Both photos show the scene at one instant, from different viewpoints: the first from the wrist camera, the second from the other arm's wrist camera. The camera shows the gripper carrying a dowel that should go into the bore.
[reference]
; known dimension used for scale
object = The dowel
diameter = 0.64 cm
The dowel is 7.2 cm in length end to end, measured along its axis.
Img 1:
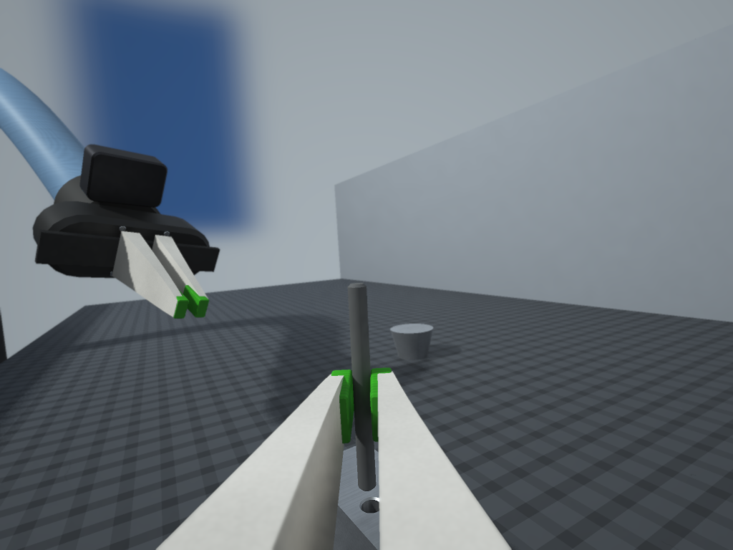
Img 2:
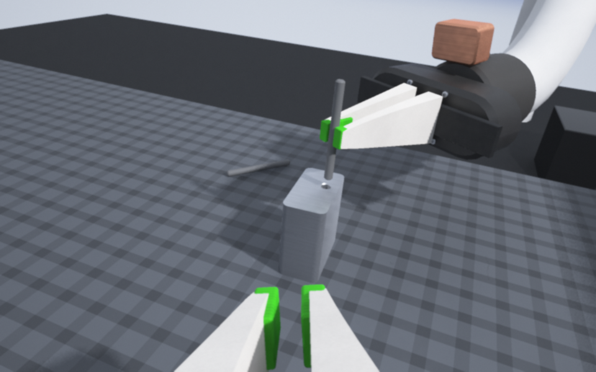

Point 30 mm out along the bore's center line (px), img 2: [330, 149]
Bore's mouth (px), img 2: [325, 186]
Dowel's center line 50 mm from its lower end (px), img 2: [336, 113]
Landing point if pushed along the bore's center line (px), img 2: [327, 186]
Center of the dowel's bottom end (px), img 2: [328, 178]
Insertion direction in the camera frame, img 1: [0.06, 1.00, 0.08]
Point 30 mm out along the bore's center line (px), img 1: [366, 423]
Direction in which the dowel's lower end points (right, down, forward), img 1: [0.05, 0.99, 0.09]
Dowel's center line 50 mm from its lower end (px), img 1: [360, 348]
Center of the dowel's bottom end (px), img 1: [367, 487]

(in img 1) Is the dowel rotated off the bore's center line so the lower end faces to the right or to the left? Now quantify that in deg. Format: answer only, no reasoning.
Left, 0.7°
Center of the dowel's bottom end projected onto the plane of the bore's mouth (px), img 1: [368, 505]
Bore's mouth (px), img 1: [371, 504]
